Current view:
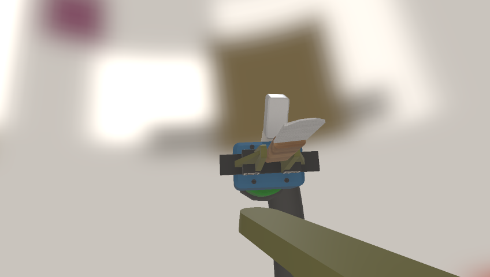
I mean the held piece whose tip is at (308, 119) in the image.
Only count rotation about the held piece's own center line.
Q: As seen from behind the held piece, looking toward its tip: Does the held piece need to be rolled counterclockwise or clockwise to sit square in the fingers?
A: counterclockwise
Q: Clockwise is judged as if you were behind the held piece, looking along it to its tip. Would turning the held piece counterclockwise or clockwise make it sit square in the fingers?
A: counterclockwise
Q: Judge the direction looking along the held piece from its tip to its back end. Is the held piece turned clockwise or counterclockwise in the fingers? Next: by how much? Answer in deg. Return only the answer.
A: 4 degrees counterclockwise
